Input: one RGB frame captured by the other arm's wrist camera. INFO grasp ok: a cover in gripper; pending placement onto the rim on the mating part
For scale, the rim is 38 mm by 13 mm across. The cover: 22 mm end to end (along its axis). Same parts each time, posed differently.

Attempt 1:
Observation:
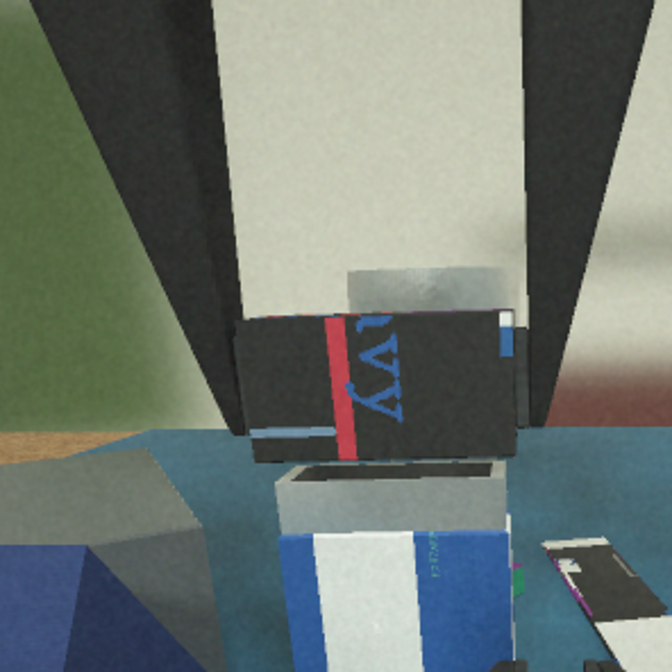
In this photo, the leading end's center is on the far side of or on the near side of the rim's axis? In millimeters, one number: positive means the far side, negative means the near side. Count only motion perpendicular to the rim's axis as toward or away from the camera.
0
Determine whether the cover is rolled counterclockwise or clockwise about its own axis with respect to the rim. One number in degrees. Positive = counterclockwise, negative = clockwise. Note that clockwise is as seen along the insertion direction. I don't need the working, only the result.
0

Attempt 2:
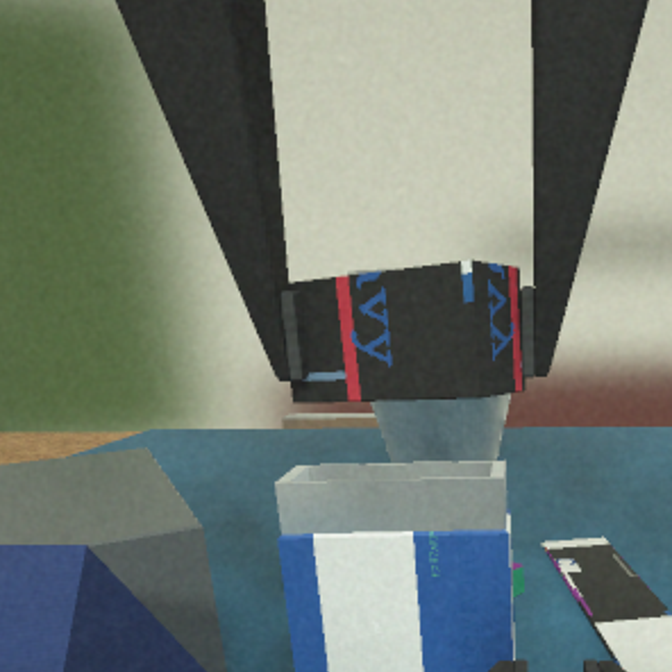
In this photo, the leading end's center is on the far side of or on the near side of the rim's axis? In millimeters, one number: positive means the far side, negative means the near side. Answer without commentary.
19
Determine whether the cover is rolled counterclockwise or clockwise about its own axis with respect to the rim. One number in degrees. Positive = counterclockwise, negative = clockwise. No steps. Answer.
-26

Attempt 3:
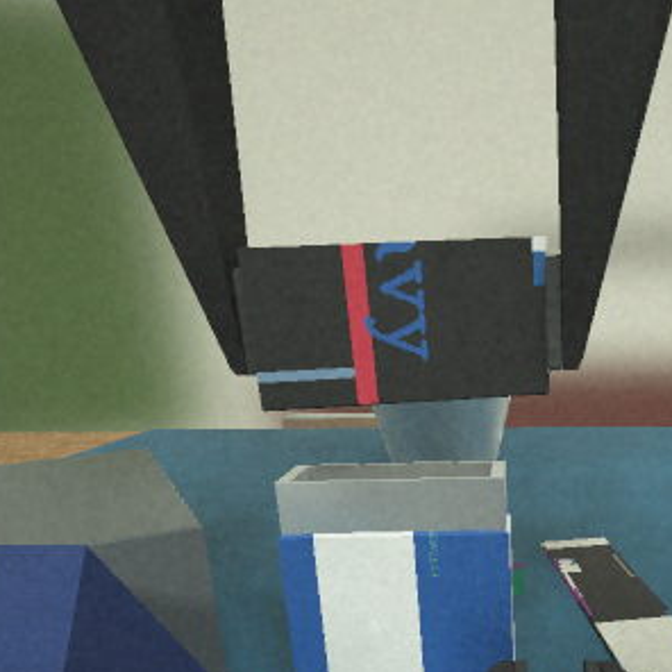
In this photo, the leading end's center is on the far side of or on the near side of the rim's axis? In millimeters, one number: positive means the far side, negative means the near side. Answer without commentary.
-8
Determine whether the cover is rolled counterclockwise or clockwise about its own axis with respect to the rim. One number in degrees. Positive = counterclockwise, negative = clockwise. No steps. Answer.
8
